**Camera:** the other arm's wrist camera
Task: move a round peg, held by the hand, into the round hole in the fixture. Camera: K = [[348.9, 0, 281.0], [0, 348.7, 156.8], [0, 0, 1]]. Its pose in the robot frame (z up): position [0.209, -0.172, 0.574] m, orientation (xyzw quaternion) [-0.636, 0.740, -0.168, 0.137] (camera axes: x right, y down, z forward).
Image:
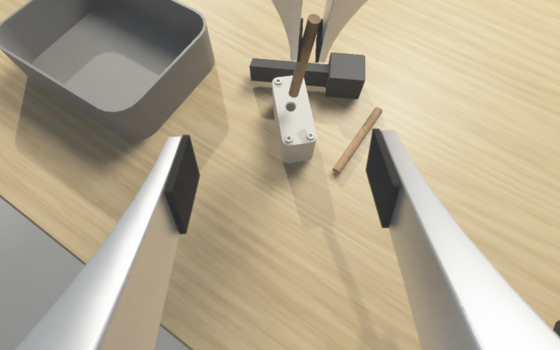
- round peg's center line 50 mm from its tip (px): (305, 51)

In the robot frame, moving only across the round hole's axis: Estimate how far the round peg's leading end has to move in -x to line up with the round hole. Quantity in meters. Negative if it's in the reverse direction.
0.0015
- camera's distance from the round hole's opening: 30.6 cm
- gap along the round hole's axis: 0.0170 m

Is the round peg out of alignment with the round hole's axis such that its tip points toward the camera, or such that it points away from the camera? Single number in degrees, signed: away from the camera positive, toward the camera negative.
-0.7

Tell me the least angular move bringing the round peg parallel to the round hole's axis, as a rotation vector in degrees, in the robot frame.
[-7, 1, 0]
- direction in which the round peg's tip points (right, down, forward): [-0.13, 0.42, 0.90]
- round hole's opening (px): (290, 106)

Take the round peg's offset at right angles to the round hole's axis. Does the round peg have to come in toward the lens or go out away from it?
in

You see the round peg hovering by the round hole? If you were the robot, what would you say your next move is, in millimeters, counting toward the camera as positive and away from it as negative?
+1.9 mm
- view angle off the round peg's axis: 36.8°
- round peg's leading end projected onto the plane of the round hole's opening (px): (292, 105)
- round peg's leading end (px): (293, 93)

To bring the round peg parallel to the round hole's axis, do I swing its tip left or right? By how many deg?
right, 7.0°

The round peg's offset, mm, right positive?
1.7 mm

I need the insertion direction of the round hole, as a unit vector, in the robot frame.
[0.00, 0.00, -1.00]
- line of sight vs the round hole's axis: 33.4°
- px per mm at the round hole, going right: 1.2
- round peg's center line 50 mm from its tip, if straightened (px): (296, 51)
